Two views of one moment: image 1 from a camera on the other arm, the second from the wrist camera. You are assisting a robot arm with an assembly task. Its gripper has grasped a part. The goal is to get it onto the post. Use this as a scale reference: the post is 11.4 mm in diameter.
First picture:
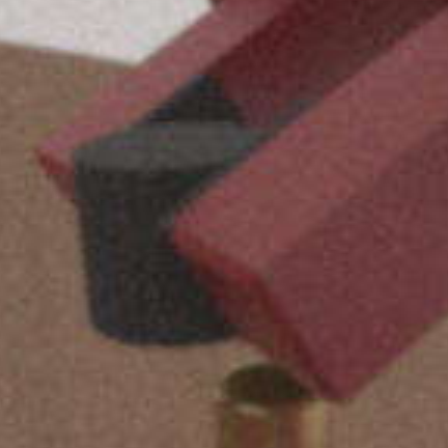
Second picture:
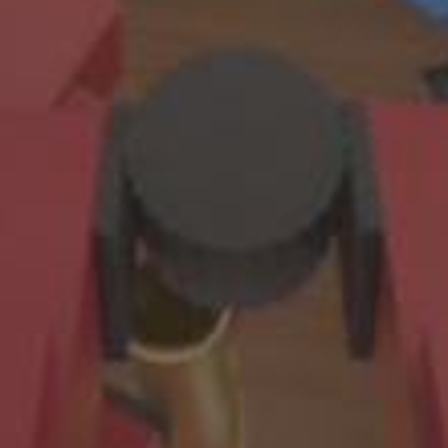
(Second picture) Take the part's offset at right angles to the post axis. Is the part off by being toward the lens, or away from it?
Away from the lens, 5.1 mm.
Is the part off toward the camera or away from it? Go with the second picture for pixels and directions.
away
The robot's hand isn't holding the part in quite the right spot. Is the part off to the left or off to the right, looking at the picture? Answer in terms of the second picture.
It's off to the right.
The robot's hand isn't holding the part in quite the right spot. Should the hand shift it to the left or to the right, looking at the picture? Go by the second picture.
It should shift it to the left.
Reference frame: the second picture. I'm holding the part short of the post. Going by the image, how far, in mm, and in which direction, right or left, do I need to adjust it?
7.0 mm, left
